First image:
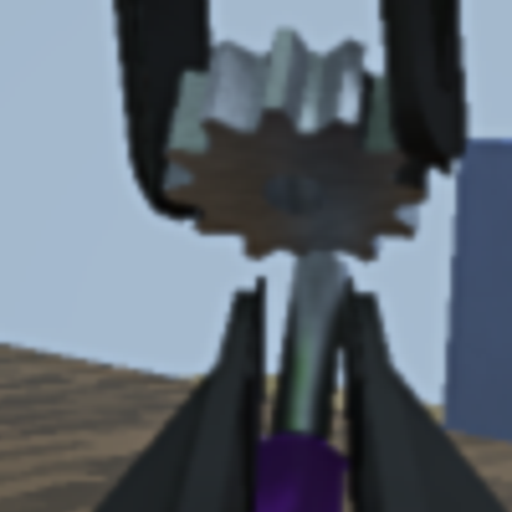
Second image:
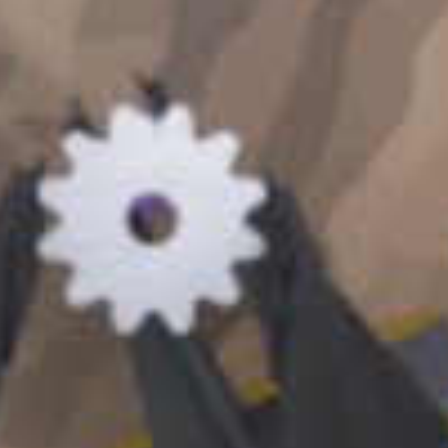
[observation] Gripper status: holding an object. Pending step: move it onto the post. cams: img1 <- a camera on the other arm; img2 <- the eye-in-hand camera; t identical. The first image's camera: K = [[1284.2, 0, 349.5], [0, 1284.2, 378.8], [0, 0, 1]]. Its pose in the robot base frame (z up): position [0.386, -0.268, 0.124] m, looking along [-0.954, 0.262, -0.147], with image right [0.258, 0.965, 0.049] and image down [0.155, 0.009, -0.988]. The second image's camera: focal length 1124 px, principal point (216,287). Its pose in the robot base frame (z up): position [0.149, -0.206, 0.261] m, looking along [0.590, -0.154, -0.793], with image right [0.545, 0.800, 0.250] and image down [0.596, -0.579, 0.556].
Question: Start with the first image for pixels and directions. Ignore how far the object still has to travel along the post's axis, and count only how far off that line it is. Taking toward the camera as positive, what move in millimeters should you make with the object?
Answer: -12.8 mm
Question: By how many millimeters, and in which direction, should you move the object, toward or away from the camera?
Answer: 12.8 mm away from the camera
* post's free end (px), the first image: (322,261)
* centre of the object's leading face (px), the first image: (295,195)
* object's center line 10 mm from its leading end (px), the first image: (304,129)
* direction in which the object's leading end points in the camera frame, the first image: [-0.10, 0.88, -0.47]
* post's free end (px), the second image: (136,133)
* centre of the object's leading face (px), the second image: (151,224)
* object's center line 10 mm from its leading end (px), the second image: (152,219)
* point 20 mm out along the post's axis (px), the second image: (135,111)
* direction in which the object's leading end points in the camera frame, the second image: [-0.06, 0.01, 1.00]
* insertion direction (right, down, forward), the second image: [-0.06, 0.01, 1.00]
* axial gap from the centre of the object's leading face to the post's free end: 0.2 mm
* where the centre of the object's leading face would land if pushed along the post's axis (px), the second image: (151,224)
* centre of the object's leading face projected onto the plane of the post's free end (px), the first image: (294,197)
